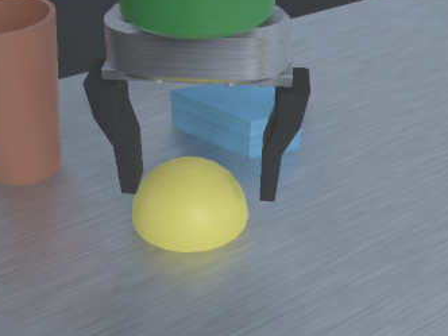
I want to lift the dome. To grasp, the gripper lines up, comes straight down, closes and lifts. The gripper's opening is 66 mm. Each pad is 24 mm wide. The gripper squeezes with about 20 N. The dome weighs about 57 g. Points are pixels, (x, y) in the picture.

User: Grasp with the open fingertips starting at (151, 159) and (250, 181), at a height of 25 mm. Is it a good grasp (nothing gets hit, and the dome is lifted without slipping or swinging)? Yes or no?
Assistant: No
